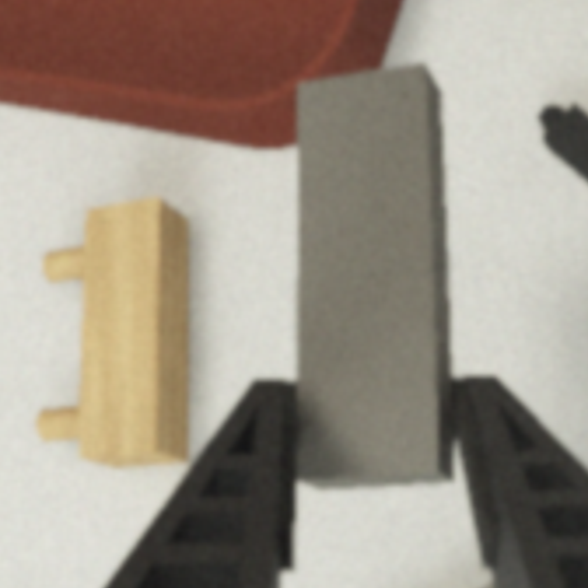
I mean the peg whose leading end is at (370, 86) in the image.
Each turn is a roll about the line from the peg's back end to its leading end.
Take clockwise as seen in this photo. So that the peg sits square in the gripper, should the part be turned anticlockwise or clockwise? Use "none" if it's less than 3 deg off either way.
clockwise
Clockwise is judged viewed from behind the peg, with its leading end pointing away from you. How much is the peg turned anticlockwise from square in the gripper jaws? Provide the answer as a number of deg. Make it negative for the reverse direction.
19.7
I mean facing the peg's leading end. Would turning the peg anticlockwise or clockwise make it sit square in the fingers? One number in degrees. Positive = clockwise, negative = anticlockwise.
-19.7
